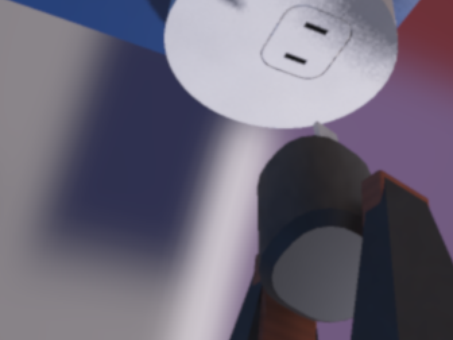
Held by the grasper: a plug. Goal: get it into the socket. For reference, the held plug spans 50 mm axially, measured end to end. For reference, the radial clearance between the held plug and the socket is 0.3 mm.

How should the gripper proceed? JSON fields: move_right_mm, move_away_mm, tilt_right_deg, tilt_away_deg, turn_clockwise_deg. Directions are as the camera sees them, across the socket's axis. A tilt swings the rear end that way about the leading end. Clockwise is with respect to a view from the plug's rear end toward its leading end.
{"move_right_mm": -0.5, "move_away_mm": -1.9, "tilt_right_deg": -4, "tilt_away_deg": 24, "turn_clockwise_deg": -13}
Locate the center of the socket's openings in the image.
(305, 44)
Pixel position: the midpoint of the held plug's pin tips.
(308, 147)
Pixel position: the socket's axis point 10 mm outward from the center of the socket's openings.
(305, 68)
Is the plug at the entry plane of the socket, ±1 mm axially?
no
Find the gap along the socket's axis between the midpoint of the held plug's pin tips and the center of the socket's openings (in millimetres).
36
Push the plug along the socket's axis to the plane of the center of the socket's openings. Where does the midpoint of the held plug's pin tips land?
(307, 49)
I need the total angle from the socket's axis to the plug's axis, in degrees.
25
